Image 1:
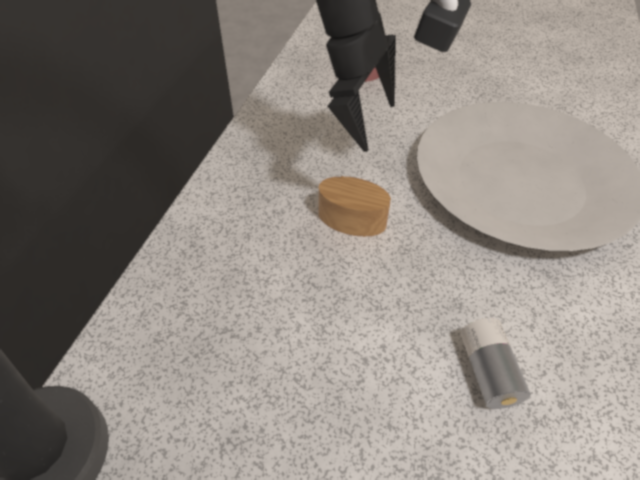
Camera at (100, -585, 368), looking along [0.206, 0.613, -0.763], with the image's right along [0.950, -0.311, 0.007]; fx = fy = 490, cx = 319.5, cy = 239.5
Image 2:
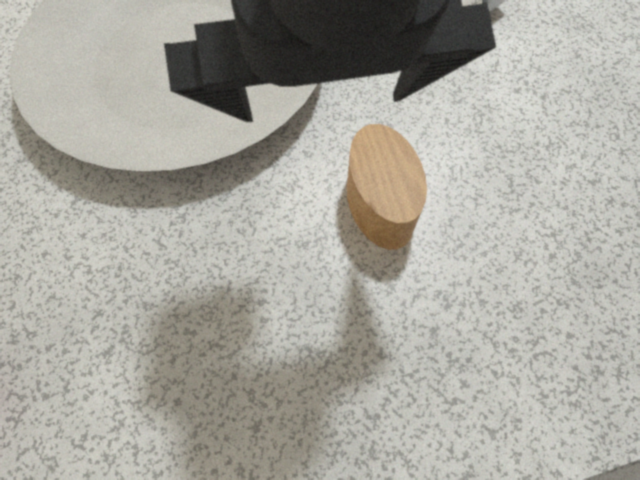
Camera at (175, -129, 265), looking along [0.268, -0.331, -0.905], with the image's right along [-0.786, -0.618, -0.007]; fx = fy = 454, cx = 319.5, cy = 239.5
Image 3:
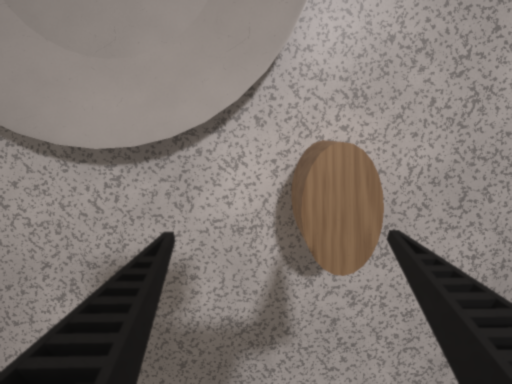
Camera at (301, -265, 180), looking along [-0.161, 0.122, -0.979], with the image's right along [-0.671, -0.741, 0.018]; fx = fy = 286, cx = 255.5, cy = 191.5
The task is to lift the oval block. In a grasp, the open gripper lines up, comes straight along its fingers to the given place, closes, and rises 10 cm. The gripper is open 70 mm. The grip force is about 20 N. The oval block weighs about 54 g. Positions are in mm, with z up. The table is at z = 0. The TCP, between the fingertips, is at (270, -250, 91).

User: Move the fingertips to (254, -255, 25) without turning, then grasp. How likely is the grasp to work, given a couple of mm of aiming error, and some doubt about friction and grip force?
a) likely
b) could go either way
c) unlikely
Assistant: c
